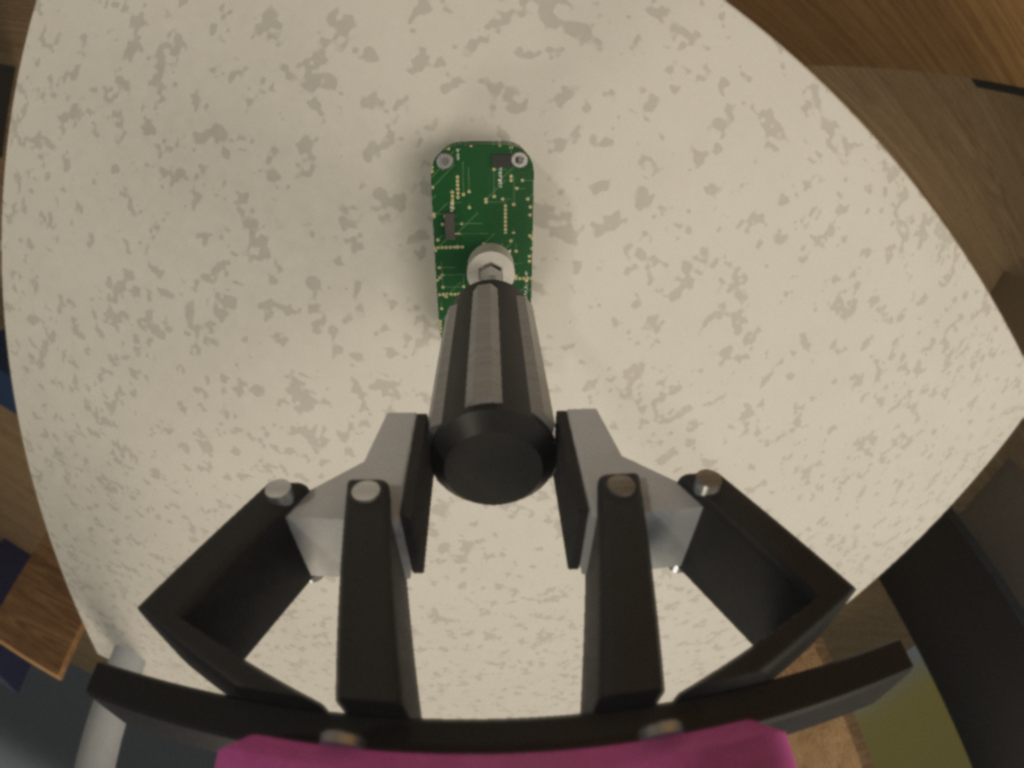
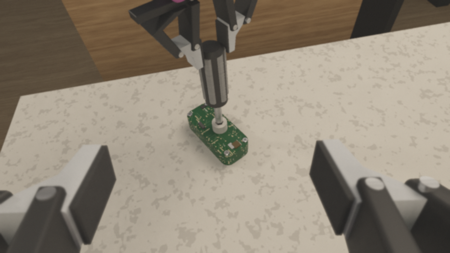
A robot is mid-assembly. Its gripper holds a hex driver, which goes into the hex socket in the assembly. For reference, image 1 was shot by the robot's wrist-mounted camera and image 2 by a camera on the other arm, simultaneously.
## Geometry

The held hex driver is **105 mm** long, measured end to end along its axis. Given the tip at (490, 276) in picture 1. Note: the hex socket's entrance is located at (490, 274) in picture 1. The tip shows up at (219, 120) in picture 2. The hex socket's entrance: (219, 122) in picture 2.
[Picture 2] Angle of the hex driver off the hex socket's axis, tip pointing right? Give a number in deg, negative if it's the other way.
0.2
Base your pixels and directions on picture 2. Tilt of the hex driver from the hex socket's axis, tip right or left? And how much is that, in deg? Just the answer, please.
Right, 0.2°
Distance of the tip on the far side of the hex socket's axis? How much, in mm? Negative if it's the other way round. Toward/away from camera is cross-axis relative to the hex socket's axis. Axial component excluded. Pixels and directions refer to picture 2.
-0.1
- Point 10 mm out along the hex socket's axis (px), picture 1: (491, 283)
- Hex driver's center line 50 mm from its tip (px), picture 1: (491, 337)
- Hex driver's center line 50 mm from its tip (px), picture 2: (215, 90)
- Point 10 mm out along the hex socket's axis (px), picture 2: (218, 116)
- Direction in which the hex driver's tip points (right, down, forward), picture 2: [0.06, 0.62, 0.78]
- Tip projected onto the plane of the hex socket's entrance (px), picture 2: (219, 122)
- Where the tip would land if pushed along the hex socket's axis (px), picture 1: (490, 274)
